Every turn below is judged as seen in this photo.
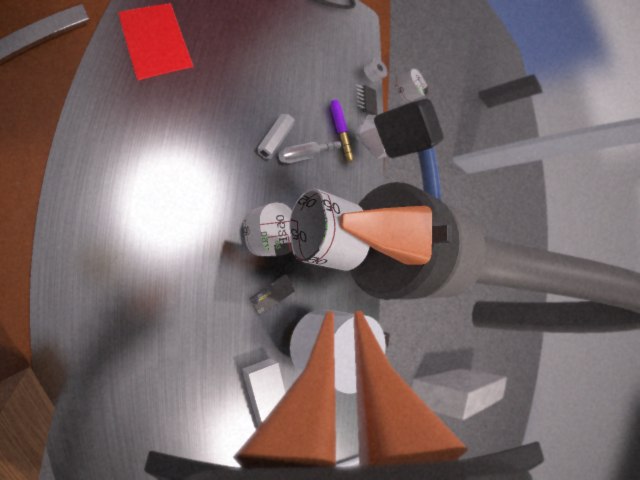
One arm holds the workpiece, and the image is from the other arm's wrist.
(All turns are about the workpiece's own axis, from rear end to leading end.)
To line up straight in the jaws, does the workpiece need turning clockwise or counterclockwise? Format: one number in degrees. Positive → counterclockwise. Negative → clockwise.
-26
